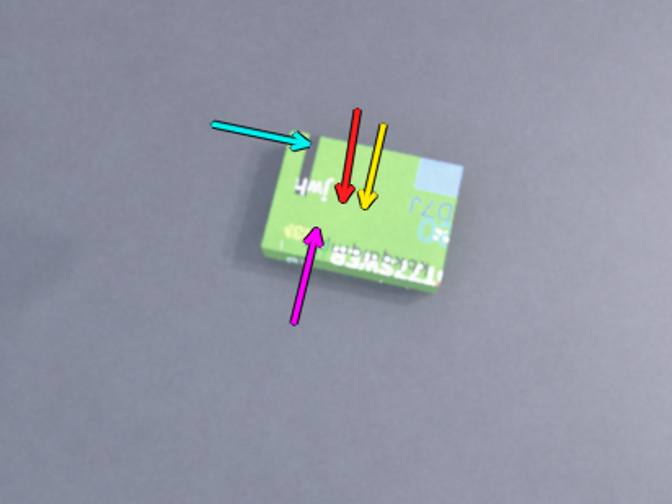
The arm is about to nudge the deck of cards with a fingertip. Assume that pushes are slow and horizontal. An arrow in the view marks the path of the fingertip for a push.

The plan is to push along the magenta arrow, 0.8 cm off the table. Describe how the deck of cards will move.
It slides, and turns clockwise by about 20° (seen from above).
